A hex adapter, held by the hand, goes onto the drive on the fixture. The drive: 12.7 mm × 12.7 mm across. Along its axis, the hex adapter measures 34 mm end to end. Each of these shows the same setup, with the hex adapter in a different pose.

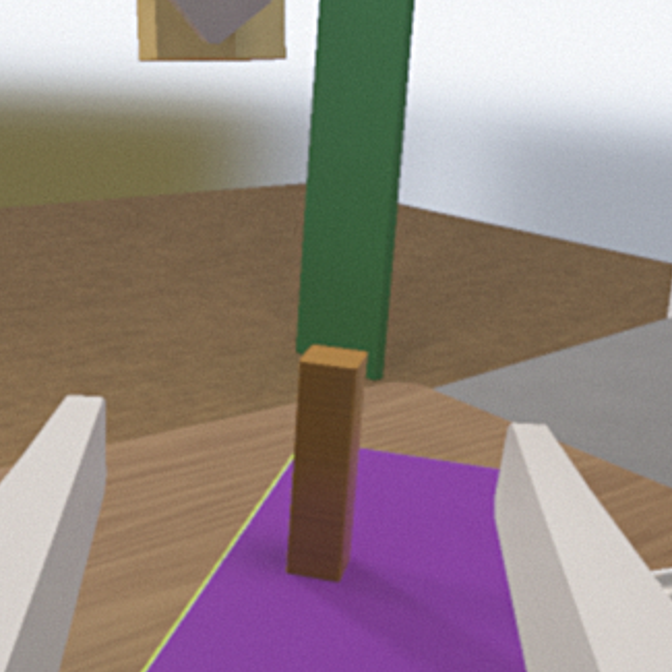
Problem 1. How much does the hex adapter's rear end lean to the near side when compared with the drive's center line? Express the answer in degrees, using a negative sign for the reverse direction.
-4
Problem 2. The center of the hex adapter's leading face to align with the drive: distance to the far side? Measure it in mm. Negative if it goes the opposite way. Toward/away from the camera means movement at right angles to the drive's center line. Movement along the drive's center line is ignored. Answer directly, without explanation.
-6.7
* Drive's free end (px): (333, 356)
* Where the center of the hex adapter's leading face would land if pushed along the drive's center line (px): (200, 340)

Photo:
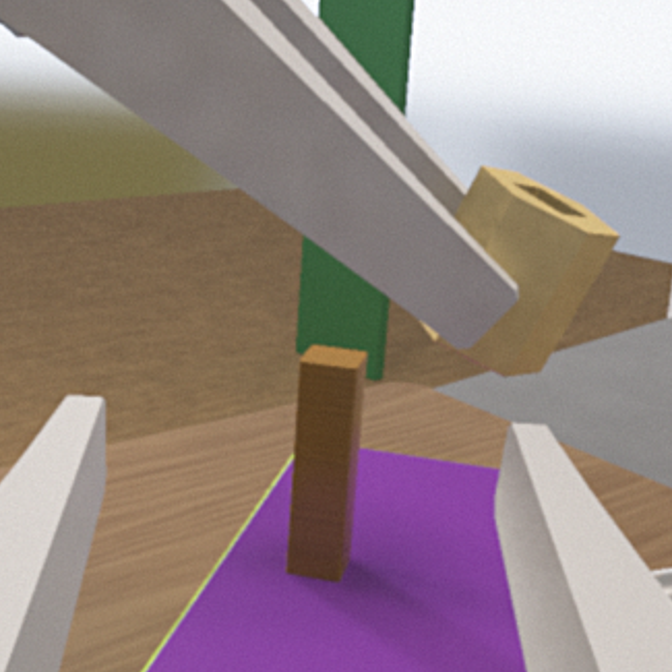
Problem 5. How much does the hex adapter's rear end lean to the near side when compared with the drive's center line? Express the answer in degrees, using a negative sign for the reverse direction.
+4
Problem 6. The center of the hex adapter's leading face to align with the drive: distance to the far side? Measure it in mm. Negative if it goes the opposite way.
+1.6
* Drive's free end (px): (333, 356)
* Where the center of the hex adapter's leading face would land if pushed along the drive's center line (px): (469, 371)
